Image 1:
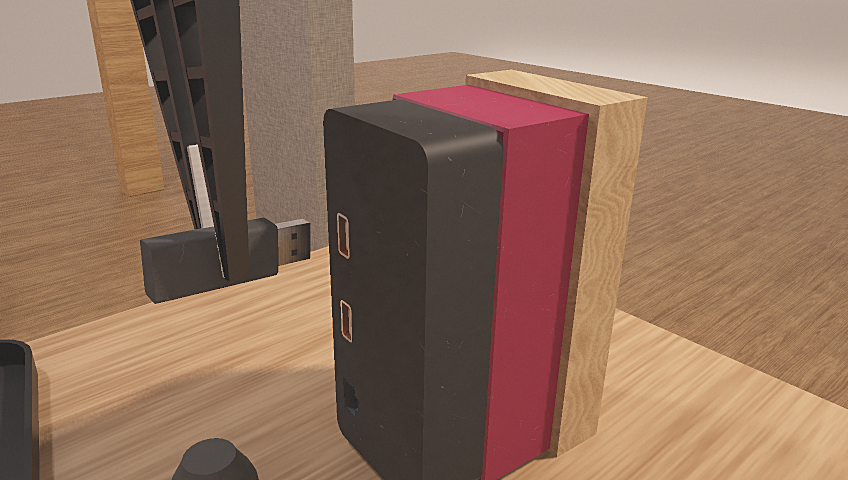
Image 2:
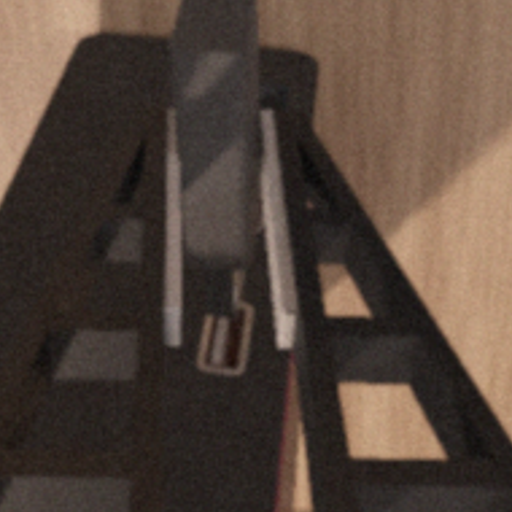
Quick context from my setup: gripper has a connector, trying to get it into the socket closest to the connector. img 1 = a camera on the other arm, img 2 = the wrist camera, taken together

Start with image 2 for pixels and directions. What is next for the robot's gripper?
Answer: Tilt the connector's back end 3° right and 4° farther from the camera, pivoting on its tip. Shift the connector 2.2 mm farther from the camera. Then guide it straight in.
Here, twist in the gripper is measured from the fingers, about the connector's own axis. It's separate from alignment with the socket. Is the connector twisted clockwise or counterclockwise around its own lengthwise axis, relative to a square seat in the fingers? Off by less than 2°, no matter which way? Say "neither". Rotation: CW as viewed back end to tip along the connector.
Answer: Clockwise
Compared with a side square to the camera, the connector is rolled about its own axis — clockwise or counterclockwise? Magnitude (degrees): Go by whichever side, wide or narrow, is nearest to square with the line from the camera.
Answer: 9° clockwise
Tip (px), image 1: (306, 238)
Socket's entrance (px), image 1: (343, 235)
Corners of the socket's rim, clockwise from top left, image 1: (338, 214), (346, 219), (348, 256), (339, 251)
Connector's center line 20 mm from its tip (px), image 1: (246, 251)
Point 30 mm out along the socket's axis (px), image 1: (255, 258)
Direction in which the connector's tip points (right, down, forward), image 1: [0.77, -0.18, 0.62]
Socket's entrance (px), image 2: (226, 336)
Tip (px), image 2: (226, 286)
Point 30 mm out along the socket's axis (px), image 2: (232, 185)
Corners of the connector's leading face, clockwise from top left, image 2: (216, 254), (246, 257), (237, 320), (206, 317)
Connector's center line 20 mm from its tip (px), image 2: (222, 185)
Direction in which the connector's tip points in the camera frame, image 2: [0.07, 0.80, 0.59]
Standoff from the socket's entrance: 12.8 mm
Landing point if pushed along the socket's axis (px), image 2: (224, 347)
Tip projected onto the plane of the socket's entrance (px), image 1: (343, 229)
